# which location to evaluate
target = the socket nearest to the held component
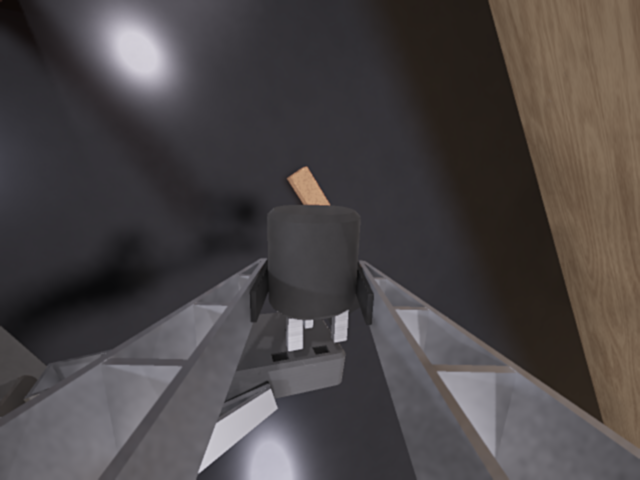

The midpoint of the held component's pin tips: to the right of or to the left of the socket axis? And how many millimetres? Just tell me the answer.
7.4 mm right
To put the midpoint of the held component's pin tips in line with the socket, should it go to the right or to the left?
left
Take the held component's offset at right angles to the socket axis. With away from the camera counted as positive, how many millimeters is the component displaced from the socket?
-7.9 mm
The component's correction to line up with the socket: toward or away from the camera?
Away
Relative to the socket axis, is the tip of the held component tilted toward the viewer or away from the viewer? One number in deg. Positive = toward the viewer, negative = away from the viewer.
1
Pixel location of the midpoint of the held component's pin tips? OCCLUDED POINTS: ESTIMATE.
[311, 332]
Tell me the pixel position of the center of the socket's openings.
[295, 341]
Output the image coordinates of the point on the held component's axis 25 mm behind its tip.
[312, 286]
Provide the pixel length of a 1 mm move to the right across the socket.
1.8
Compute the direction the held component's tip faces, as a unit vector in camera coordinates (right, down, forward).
[-0.03, 0.97, 0.24]
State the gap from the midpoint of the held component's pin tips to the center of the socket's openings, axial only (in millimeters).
12.0
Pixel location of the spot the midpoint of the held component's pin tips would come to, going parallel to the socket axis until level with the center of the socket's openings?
[308, 352]
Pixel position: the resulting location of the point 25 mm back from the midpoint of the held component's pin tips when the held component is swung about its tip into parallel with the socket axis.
[316, 286]
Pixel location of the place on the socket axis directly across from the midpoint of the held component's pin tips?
[297, 322]
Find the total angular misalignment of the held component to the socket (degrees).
4
